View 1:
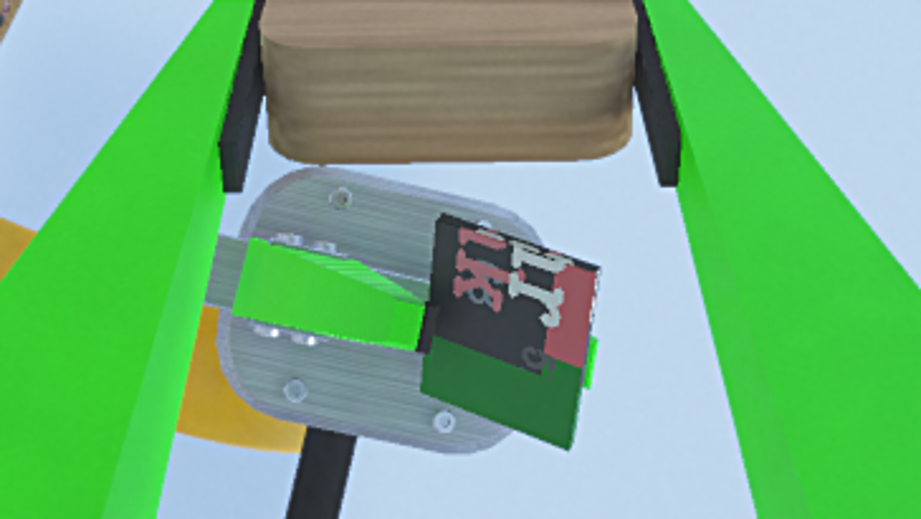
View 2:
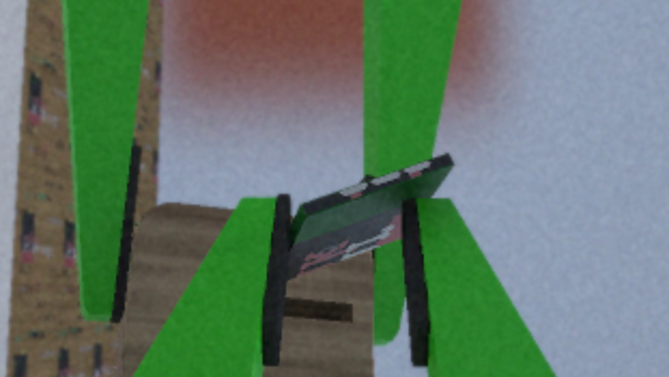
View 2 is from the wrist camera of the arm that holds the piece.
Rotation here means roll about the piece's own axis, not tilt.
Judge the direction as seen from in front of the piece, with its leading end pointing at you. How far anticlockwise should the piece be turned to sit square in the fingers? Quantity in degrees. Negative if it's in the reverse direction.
24

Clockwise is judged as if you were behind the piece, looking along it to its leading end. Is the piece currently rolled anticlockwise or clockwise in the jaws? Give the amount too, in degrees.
24° anticlockwise

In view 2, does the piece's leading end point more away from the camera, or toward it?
away
